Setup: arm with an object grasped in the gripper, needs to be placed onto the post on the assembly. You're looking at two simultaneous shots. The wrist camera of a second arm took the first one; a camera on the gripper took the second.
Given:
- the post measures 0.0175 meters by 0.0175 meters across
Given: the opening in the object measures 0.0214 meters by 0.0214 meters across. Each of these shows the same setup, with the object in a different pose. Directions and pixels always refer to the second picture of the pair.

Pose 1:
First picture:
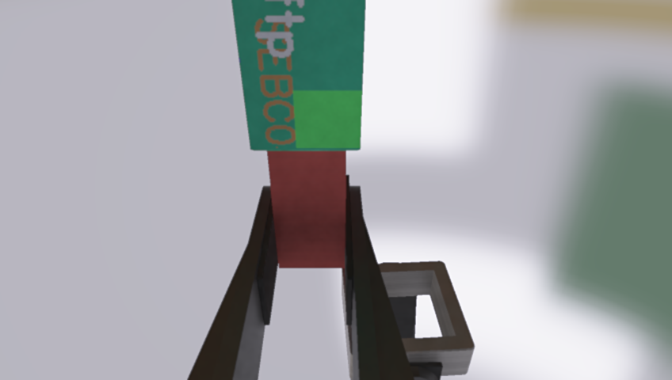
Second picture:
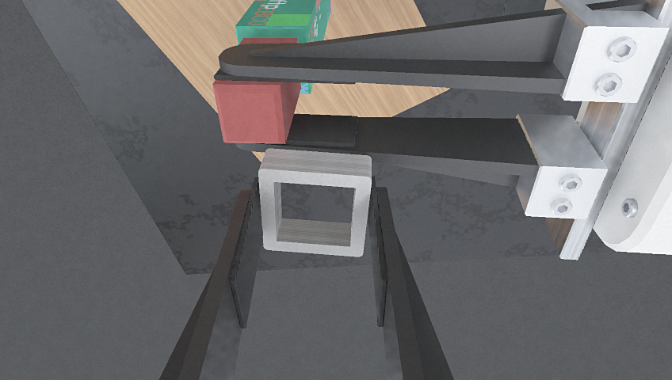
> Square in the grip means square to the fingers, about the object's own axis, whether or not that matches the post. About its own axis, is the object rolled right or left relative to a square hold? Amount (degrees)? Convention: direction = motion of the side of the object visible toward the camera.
3° right
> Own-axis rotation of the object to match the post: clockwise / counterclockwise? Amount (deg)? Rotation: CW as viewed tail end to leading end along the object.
3° counterclockwise
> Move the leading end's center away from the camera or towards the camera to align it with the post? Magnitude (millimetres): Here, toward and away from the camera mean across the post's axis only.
17 mm towards
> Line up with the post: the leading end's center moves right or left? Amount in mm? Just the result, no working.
24 mm left
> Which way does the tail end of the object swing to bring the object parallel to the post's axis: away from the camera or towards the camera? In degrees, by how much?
0°
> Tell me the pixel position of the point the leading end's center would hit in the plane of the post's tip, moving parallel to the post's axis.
(317, 189)
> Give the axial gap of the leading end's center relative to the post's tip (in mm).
2

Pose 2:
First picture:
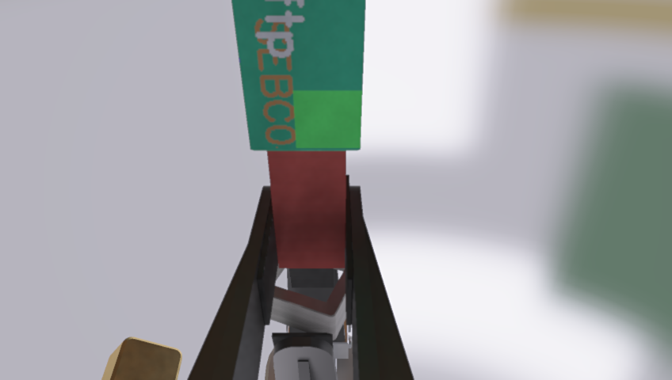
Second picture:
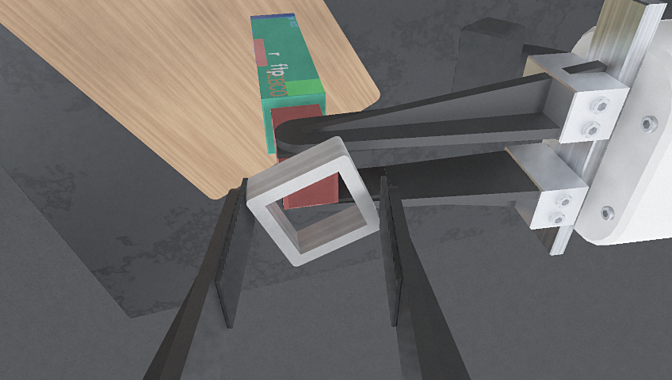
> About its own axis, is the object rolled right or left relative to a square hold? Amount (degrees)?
23° left
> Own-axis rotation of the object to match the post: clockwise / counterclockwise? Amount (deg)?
23° clockwise
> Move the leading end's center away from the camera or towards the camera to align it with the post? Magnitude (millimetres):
2 mm away
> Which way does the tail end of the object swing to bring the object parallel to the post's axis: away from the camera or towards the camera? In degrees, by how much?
0°
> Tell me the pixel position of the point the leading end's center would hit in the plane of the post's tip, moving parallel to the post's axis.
(310, 181)
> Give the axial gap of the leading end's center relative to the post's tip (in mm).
6

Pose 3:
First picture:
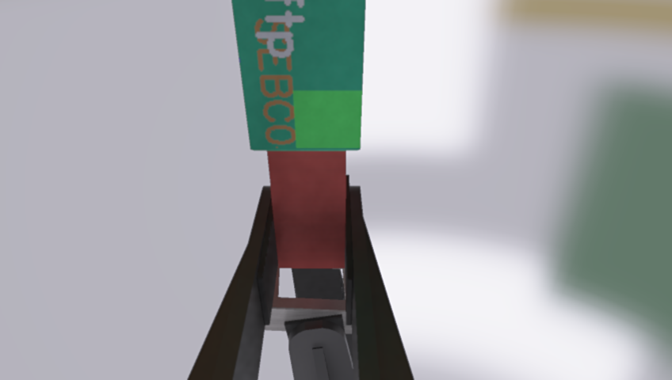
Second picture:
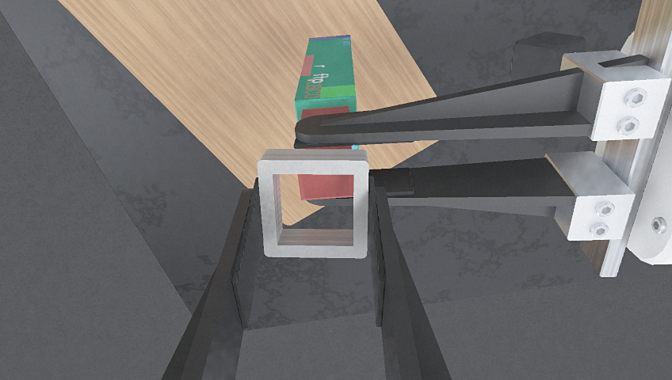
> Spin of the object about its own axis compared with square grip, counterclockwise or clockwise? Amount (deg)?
0°
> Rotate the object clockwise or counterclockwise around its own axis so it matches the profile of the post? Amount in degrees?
4° counterclockwise
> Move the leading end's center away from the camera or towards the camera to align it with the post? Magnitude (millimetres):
1 mm towards
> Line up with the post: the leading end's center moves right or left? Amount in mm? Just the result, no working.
2 mm right
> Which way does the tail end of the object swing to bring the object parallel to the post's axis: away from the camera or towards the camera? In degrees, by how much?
9° away
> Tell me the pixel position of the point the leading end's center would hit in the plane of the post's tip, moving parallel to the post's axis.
(318, 178)
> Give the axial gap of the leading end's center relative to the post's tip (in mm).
10

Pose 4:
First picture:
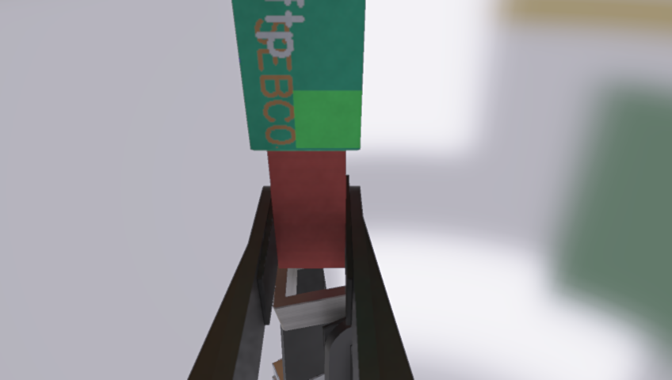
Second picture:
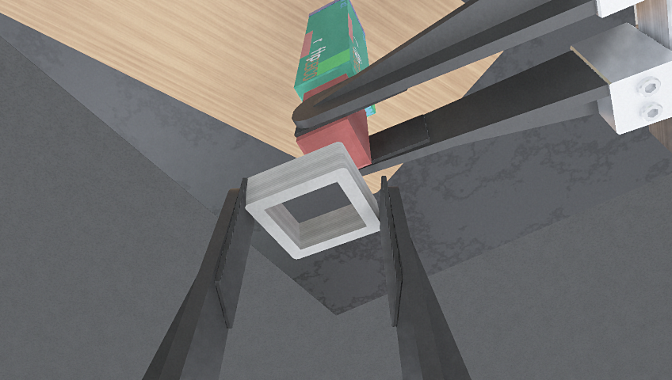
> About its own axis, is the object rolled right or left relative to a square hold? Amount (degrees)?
23° left
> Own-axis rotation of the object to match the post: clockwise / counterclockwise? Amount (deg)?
2° counterclockwise
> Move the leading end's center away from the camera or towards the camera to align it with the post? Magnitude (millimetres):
5 mm towards
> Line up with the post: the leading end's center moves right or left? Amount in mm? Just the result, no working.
5 mm right
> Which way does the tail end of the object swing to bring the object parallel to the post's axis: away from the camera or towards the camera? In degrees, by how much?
11° towards
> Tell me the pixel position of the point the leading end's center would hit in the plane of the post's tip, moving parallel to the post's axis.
(316, 167)
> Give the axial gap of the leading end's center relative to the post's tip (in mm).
13
